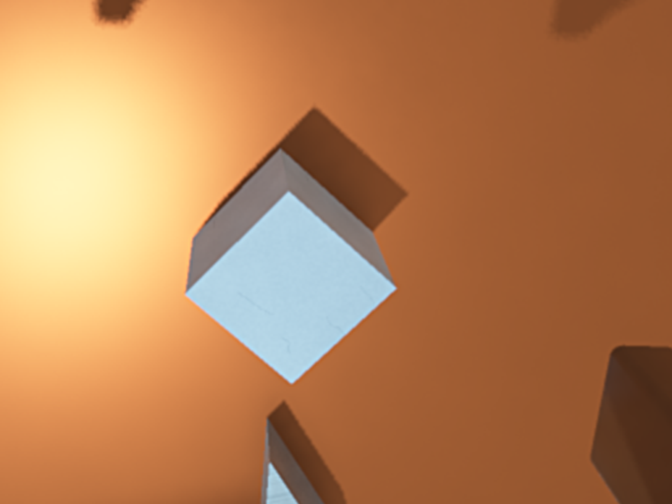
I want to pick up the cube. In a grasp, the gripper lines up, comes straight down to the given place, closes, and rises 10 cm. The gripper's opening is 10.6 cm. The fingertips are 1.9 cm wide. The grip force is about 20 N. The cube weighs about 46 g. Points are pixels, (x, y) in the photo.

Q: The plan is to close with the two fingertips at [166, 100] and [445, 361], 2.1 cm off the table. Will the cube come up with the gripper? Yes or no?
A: Yes
